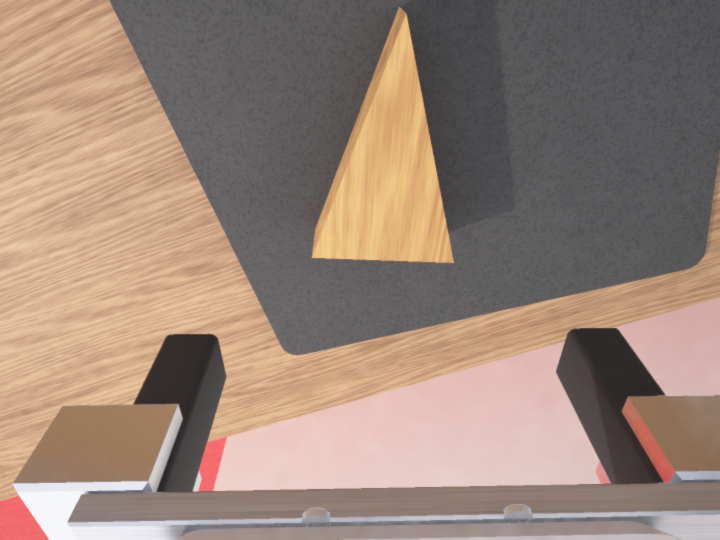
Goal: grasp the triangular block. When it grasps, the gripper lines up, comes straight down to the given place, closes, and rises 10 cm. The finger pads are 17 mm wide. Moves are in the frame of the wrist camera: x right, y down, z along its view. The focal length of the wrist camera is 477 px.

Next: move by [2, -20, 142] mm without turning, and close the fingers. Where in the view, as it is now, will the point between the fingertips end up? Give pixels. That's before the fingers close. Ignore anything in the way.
[378, 275]

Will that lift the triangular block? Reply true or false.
false
